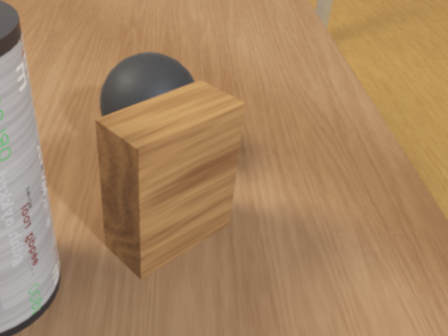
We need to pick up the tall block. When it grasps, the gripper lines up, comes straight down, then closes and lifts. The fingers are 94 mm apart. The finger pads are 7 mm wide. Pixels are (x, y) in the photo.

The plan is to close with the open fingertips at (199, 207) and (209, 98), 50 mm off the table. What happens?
It slips out as the fingers close.
